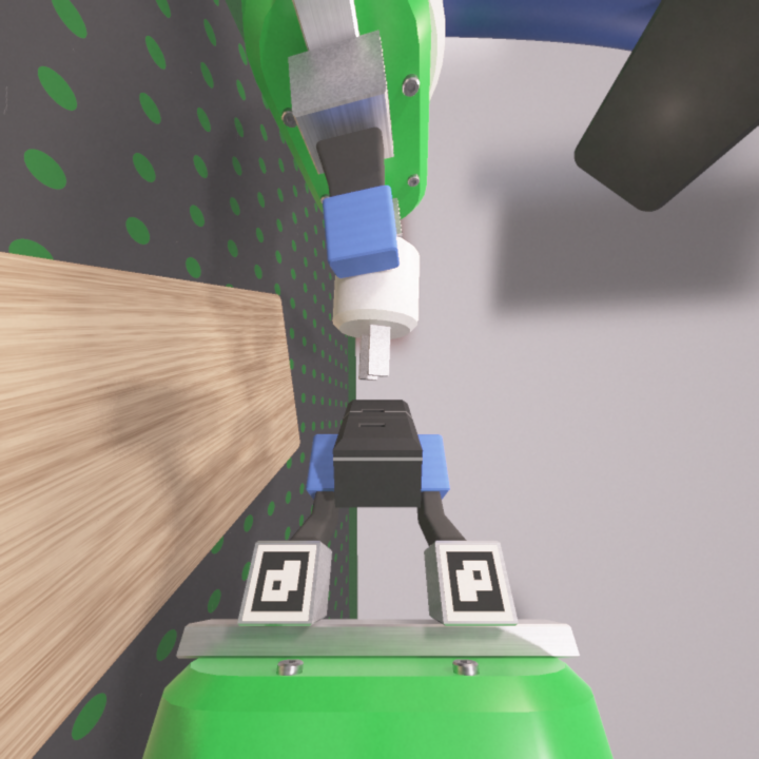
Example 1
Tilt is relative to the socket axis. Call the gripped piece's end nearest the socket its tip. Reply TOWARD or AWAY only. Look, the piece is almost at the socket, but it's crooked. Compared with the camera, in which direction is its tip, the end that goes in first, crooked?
TOWARD

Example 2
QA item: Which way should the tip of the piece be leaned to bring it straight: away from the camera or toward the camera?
The tip should be leaned 20° away from the camera.

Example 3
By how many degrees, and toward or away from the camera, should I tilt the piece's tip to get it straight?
20 degrees, away from the camera.

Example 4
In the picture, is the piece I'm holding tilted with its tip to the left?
Yes

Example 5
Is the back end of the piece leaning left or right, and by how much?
Right, 3°

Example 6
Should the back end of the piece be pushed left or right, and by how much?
Left, 3°

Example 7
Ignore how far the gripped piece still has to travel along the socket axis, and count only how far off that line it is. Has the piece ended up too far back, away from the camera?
Yes

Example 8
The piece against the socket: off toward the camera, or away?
away
